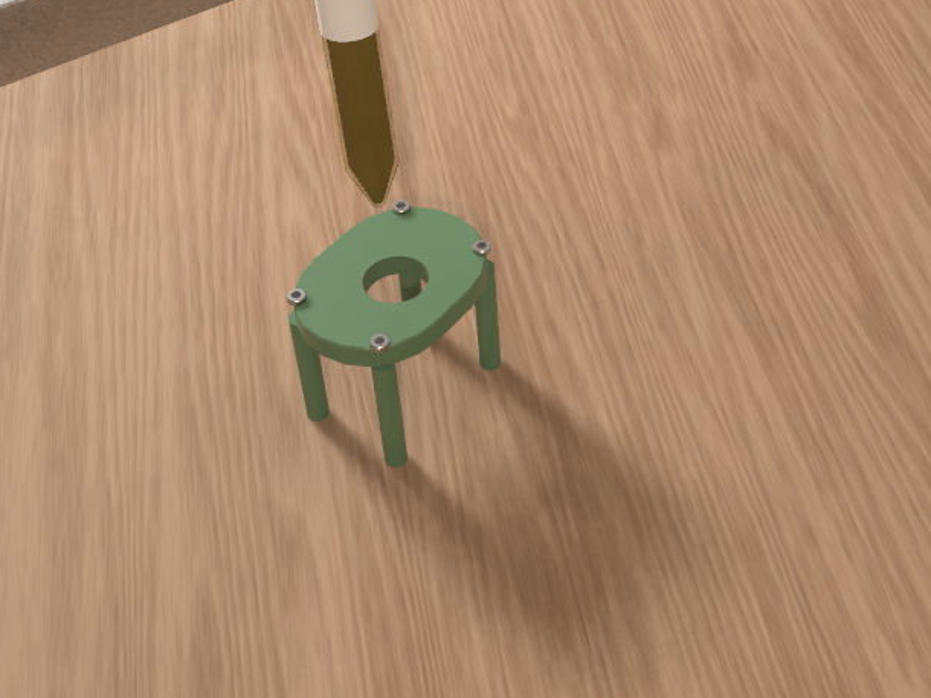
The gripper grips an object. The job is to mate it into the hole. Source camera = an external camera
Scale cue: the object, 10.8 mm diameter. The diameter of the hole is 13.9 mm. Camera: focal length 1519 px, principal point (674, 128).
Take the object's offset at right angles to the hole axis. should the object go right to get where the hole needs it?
yes

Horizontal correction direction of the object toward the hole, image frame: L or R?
R

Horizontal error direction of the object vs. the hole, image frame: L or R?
L

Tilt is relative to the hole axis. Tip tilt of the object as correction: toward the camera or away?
As correction, the tip should be tilted 7° away from the camera.

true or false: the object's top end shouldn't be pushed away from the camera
true
